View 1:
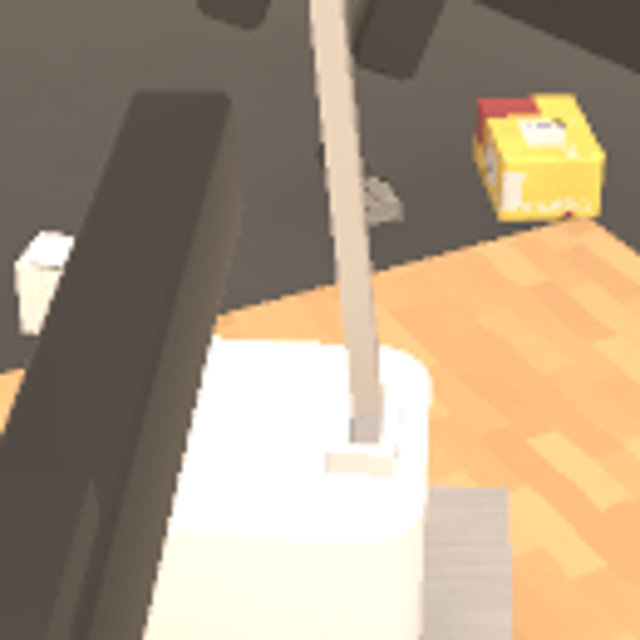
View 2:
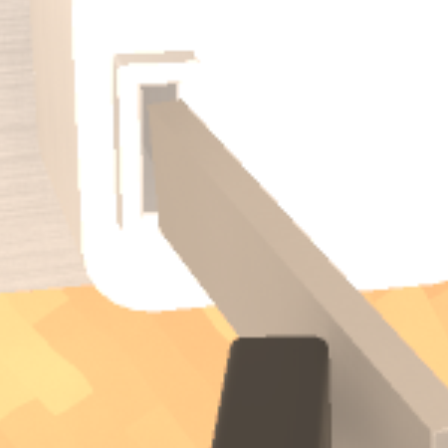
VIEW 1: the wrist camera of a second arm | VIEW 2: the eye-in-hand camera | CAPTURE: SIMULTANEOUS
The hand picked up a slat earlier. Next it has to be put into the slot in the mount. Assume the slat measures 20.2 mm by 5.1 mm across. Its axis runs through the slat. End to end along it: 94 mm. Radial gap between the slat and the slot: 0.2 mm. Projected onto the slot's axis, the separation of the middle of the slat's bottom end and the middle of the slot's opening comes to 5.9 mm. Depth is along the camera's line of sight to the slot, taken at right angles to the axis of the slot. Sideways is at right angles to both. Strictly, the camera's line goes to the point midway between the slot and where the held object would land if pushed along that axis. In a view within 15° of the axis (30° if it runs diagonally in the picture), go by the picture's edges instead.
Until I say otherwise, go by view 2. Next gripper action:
Tilt the slat's tail end 5° left and 3° closer to the camera, pivoting on its leading end. Roll it 4° clockwise, as seen from its tail end. Then push it straight in.

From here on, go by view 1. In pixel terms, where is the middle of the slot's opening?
(366,409)

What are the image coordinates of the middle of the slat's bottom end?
(366,384)

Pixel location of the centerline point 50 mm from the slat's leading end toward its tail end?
(341,140)

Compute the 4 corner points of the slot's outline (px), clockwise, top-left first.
(355,378), (383,379), (378,443), (347,441)

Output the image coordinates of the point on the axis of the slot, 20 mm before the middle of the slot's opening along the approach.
(368,319)

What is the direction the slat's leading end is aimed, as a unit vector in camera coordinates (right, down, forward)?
[0.06, 0.88, 0.47]

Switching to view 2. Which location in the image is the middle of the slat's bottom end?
(169,165)

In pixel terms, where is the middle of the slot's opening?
(161,151)

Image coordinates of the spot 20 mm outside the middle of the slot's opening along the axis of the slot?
(190,204)

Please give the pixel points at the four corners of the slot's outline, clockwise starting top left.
(141,87), (178,85), (180,213), (144,216)

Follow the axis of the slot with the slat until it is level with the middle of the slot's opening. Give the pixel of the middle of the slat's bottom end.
(161,150)

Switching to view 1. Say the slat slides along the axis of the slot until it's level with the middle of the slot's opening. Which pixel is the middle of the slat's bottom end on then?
(366,410)

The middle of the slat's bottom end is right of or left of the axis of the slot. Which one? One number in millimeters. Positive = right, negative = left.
0.0
